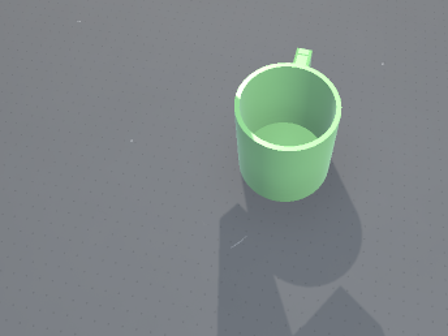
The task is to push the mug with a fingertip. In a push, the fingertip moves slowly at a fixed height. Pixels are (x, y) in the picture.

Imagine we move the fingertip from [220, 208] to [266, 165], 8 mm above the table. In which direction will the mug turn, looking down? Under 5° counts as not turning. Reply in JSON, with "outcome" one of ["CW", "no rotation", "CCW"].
{"outcome": "no rotation"}
